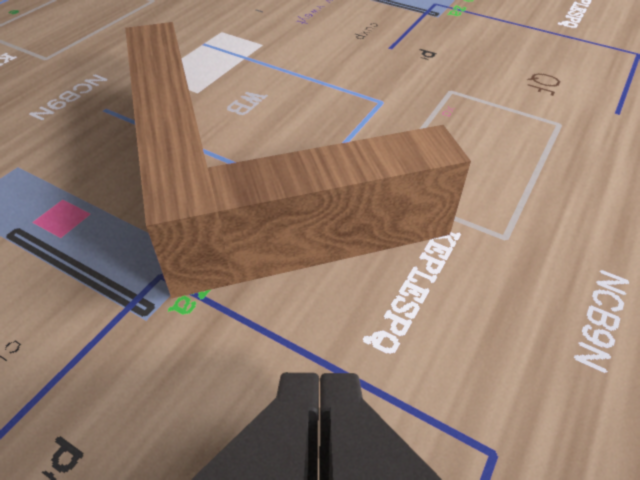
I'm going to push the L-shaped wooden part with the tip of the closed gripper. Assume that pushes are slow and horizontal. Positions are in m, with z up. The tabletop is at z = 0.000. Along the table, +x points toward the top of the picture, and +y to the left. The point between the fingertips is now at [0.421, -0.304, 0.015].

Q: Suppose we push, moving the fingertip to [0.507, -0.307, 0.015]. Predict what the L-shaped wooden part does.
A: It slides, and turns counterclockwise by about 20° (seen from above).

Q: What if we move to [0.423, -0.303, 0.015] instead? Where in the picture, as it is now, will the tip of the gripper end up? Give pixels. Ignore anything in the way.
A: [317, 402]

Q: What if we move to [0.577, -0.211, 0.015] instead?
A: [109, 69]

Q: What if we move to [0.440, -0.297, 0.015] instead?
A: [293, 342]

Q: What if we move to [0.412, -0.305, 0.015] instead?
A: [324, 451]

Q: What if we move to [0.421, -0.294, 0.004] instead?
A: [281, 429]
